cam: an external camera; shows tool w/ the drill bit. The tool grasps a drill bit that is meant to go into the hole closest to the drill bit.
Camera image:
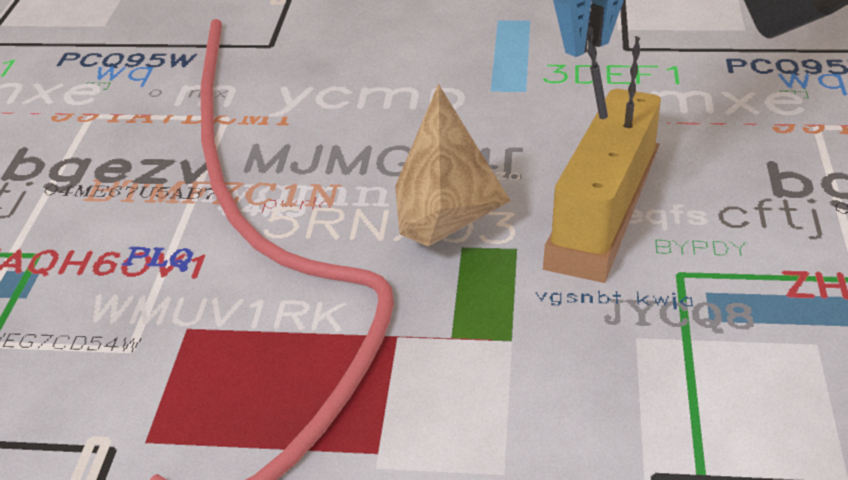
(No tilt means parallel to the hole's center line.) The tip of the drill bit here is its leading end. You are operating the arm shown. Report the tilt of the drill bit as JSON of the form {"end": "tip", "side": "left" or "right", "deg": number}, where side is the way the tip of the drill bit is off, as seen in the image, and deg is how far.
{"end": "tip", "side": "right", "deg": 12}
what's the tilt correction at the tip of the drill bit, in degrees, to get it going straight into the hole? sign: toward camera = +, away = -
+14°
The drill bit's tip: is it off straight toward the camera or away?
Away, by 14°.
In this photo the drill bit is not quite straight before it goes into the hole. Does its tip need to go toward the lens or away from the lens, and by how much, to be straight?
Toward the lens, 14°
